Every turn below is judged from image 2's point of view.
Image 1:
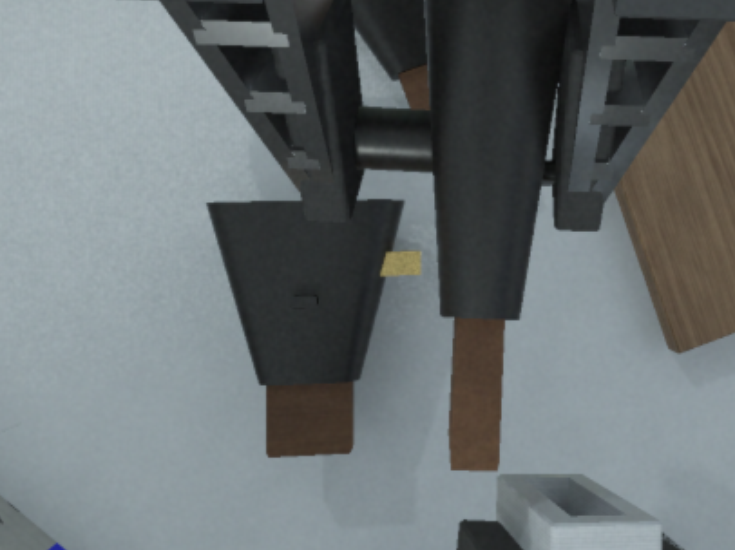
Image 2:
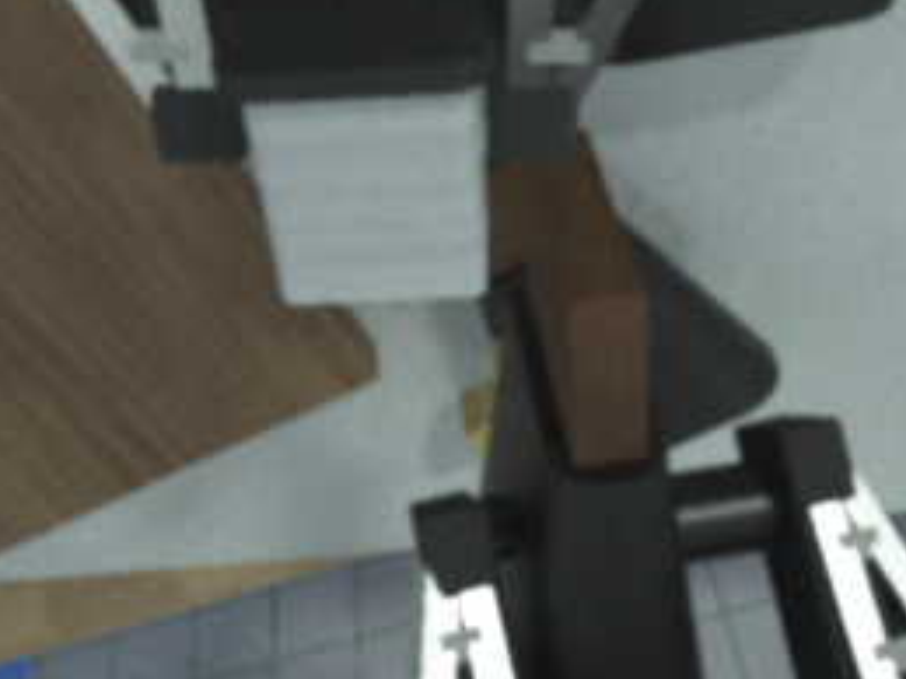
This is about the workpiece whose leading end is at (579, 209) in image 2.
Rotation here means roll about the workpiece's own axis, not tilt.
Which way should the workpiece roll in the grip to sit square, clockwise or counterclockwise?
counterclockwise

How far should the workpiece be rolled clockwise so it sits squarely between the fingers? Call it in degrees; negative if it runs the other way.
-5
